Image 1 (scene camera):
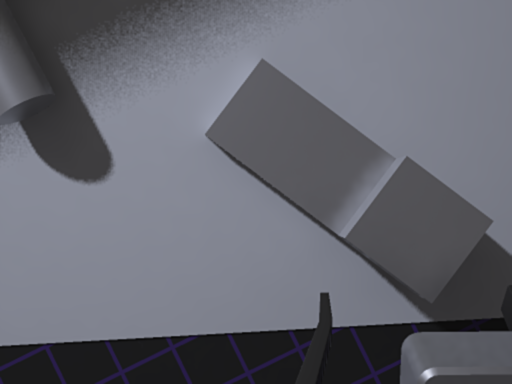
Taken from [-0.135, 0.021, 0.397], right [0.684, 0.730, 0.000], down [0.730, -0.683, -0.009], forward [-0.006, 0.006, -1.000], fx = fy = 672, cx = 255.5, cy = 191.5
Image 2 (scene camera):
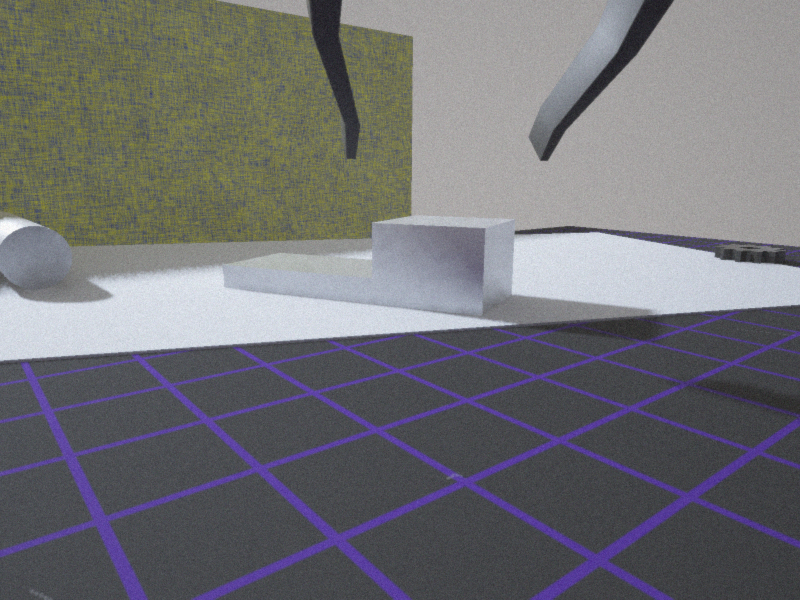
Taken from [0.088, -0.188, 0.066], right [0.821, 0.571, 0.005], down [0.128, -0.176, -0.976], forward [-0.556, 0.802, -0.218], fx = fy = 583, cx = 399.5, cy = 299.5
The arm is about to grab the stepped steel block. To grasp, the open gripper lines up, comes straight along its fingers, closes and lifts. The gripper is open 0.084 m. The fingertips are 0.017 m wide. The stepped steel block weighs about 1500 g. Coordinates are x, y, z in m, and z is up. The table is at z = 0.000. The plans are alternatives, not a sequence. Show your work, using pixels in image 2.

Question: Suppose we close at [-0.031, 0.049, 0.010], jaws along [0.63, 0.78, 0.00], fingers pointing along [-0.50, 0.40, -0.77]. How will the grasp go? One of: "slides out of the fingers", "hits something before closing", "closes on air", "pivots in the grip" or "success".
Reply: Open fingertips: [392, 300] and [561, 290]
Their height above the table: 0.010 m
Way in: clear.
The fingers overlap it by 0.007 m from their tips.
They meet a corner or a slope.
That's too steep for friction to hold.
Answer: slides out of the fingers

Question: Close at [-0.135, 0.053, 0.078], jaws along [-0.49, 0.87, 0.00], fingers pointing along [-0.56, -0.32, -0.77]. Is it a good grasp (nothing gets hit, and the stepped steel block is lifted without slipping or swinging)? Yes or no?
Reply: Open fingertips: [294, 142] and [331, 148]
Their height above the table: 0.078 m
Way in: clear.
Between the pads: nothing. They close 0.050 m to the side of it.
Answer: No
